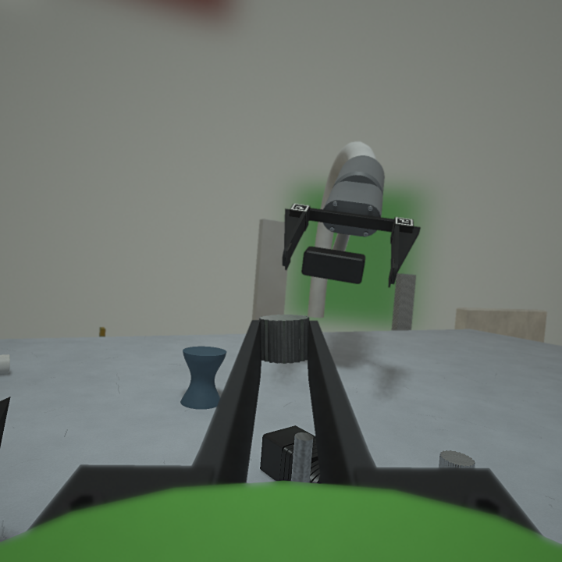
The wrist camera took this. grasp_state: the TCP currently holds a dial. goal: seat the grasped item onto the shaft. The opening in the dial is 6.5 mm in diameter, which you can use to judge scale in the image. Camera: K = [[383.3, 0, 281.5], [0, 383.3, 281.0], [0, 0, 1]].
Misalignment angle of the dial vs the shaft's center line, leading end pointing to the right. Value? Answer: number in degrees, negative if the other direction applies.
5.2
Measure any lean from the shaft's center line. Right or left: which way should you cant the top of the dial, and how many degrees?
Right, 5.2 degrees
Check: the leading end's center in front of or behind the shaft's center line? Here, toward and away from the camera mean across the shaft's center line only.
behind
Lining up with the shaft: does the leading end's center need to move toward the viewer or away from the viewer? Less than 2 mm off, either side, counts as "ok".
toward
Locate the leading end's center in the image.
[284, 357]
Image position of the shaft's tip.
[304, 436]
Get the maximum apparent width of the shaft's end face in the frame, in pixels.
18 px
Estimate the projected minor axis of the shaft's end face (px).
8 px
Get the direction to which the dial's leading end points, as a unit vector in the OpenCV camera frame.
[0.01, 1.00, 0.03]
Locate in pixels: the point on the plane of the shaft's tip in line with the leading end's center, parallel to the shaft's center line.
[278, 428]
